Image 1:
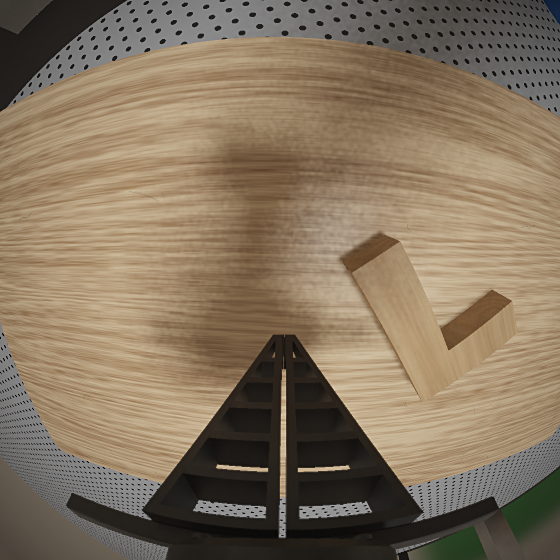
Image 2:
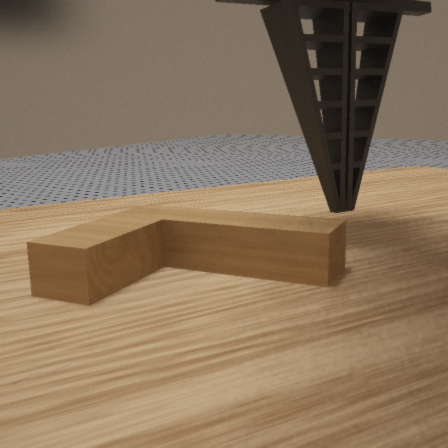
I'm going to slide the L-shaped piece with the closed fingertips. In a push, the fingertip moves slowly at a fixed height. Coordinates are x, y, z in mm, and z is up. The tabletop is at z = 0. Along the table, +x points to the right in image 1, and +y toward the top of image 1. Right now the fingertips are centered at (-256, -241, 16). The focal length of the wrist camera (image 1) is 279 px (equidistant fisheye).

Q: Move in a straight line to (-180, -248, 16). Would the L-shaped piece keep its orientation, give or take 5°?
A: Yes.

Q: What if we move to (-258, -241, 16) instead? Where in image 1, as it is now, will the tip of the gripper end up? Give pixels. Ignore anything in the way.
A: (280, 338)

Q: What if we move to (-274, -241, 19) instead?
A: (249, 341)

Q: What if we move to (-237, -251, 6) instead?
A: (317, 344)

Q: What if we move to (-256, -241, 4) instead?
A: (284, 328)
